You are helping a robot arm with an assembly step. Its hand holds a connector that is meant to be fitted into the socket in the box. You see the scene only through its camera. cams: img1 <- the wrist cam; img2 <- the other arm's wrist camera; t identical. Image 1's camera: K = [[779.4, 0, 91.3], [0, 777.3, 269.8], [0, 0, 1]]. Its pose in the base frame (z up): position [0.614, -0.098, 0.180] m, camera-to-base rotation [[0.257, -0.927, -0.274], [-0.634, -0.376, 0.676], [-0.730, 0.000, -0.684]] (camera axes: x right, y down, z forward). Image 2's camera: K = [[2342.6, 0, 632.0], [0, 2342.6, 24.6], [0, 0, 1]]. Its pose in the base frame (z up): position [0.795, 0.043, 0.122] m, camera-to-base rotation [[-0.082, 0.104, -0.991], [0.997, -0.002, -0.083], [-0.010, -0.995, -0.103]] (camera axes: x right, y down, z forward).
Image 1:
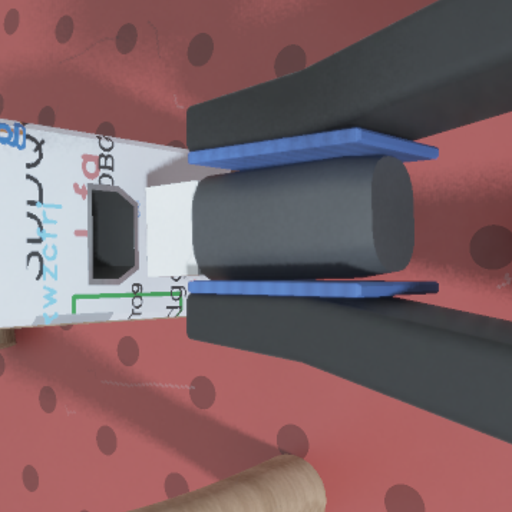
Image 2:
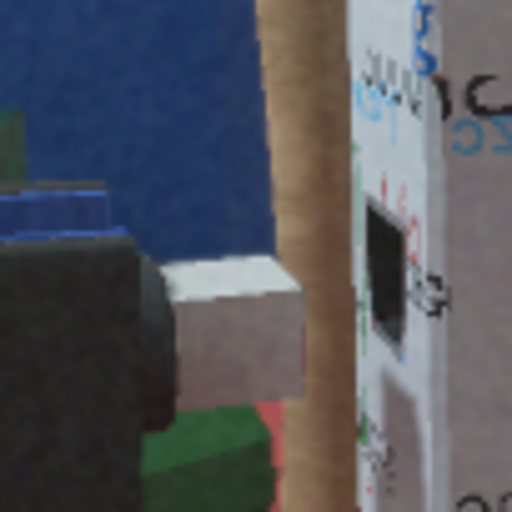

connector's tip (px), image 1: (165, 233)
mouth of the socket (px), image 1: (113, 235)
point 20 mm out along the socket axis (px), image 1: (197, 229)
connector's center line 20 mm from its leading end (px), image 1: (258, 225)
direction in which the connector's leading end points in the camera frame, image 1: [-0.70, 0.03, 0.72]
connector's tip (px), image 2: (289, 327)
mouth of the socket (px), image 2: (385, 275)
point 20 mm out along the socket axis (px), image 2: (170, 292)
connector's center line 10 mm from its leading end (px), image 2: (181, 338)
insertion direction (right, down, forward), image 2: [0.95, -0.04, 0.31]
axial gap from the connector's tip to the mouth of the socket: 9 mm
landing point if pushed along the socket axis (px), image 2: (386, 319)
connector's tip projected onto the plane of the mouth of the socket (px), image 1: (129, 235)

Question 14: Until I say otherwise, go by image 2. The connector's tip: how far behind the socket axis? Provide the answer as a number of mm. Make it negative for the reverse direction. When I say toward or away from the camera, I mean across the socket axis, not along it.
+1

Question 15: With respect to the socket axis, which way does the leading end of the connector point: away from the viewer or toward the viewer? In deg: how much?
1 degree away

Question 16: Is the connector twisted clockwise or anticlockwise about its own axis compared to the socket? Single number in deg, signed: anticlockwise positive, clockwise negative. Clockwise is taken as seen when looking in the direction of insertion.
0
